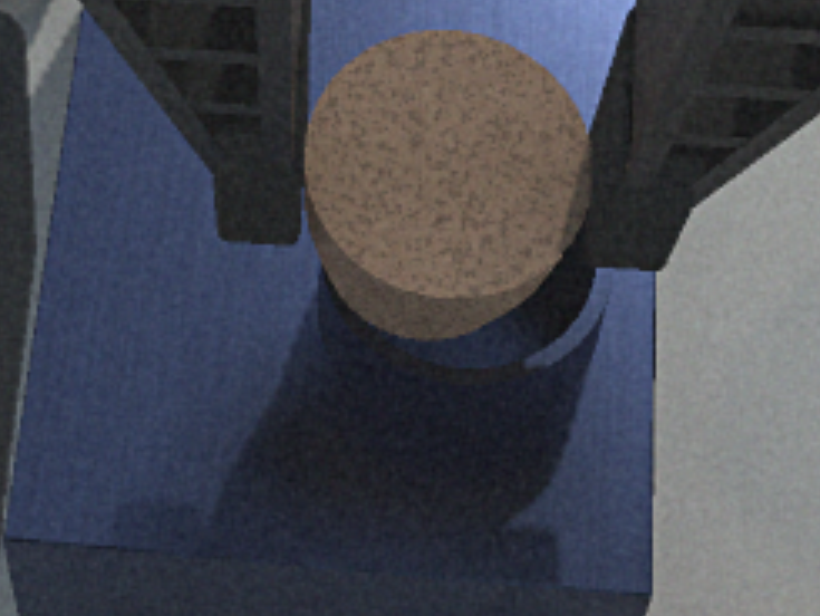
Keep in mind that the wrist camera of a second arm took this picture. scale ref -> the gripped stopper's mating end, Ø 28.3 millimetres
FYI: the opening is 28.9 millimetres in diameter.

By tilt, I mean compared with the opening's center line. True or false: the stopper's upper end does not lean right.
false
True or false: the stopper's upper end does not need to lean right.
true
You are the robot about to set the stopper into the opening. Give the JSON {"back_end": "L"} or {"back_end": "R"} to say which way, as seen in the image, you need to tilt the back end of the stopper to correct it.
{"back_end": "L"}
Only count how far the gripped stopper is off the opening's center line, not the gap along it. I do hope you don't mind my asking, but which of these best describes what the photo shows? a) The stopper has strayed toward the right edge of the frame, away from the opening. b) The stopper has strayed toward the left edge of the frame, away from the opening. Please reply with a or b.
b
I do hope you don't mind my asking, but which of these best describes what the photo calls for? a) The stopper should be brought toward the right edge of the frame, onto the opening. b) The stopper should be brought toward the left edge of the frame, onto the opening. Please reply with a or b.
a
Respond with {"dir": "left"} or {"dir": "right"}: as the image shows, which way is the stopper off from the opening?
{"dir": "left"}
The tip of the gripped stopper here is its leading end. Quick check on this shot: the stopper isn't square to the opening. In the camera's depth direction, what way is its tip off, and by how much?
Away from the camera, 7°
